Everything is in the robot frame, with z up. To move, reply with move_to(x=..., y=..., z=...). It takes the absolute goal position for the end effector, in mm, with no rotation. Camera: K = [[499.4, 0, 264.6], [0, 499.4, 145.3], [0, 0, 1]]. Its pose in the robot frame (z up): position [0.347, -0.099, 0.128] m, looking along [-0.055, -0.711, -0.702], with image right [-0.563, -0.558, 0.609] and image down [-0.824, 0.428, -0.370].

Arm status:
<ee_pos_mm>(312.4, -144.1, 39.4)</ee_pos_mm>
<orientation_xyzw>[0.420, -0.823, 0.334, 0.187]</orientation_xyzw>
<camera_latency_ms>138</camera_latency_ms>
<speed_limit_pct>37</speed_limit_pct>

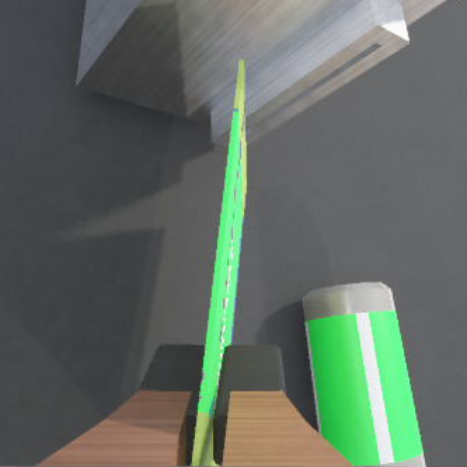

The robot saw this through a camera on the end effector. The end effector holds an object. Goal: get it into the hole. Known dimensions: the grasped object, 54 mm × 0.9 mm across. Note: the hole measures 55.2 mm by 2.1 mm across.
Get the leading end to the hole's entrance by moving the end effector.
move_to(x=312.0, y=-160.7, z=44.8)
